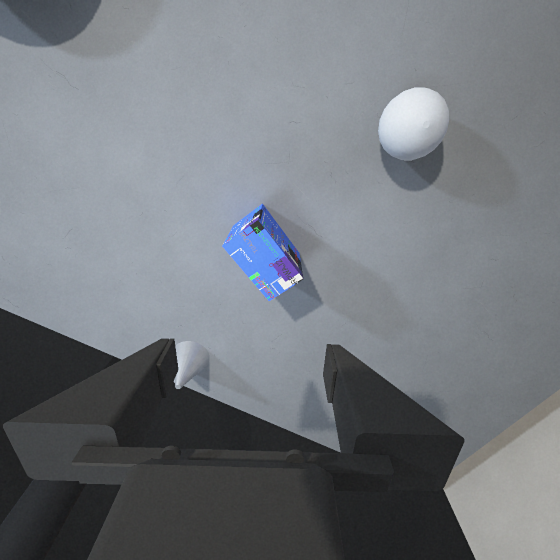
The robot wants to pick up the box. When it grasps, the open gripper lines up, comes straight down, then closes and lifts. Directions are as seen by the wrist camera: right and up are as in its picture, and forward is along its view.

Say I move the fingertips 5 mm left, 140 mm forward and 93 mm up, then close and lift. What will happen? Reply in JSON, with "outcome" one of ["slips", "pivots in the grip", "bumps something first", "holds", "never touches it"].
{"outcome": "slips"}

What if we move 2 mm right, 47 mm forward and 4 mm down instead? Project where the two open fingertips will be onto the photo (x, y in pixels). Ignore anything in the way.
[206, 341] and [315, 344]

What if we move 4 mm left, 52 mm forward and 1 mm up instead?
[198, 332] and [304, 336]
